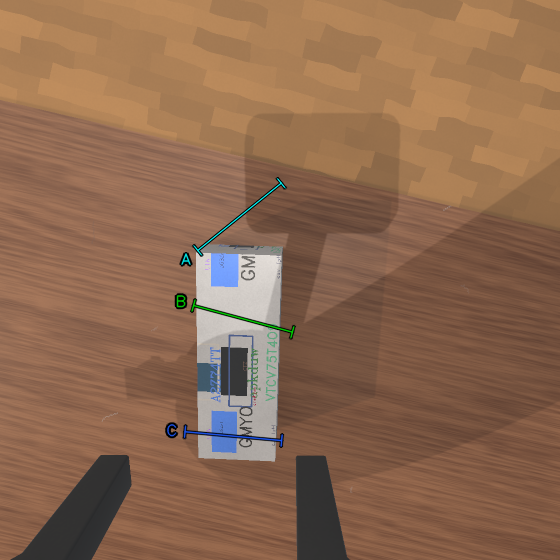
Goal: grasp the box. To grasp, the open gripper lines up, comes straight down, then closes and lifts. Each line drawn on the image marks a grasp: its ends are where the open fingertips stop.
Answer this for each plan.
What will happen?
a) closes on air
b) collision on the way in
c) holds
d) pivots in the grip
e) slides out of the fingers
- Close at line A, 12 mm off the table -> b
